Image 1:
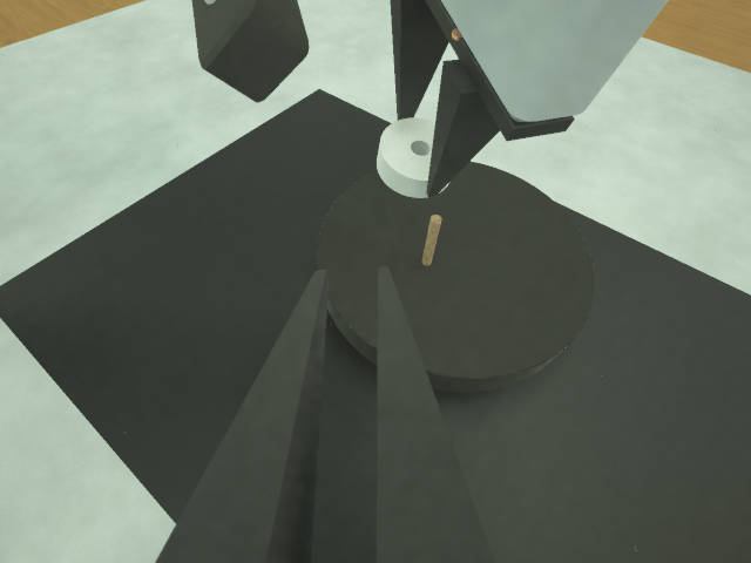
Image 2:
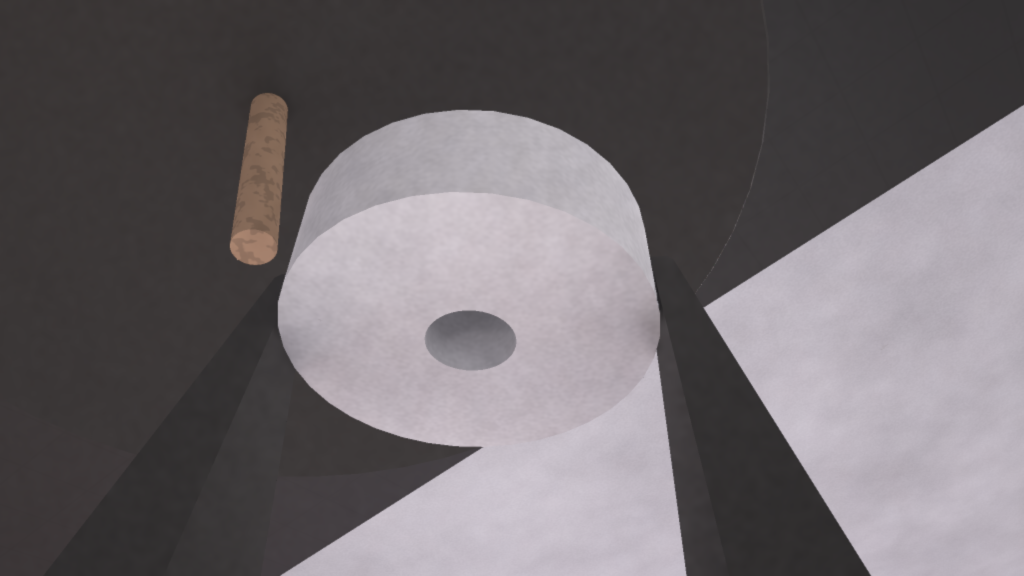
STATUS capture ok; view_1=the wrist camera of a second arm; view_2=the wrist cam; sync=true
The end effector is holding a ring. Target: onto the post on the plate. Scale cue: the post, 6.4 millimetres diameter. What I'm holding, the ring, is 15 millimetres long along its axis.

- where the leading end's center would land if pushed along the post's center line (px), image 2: (462, 198)
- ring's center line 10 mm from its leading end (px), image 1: (418, 154)
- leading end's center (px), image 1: (414, 166)

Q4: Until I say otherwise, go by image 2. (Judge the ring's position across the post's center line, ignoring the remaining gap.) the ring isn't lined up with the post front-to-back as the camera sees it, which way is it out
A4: forward, toward the camera

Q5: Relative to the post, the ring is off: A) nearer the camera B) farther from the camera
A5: A
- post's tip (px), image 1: (436, 218)
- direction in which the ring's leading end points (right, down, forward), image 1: [-0.13, 0.41, 0.90]

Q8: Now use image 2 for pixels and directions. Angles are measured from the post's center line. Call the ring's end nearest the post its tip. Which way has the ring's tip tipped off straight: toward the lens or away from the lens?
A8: Toward the lens, by 4°.

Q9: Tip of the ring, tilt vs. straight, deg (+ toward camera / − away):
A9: 4°
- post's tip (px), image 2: (253, 247)
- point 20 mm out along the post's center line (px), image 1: (442, 192)
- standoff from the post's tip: 13.1 mm
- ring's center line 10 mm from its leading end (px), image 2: (472, 311)
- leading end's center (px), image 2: (475, 255)

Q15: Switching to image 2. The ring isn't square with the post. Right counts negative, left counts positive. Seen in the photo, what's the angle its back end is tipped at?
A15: 10°

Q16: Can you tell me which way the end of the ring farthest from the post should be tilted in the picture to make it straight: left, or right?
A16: Right
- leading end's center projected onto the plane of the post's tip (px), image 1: (412, 184)

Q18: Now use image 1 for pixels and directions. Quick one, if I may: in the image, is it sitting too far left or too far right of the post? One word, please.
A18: left

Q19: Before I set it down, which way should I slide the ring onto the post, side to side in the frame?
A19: Right
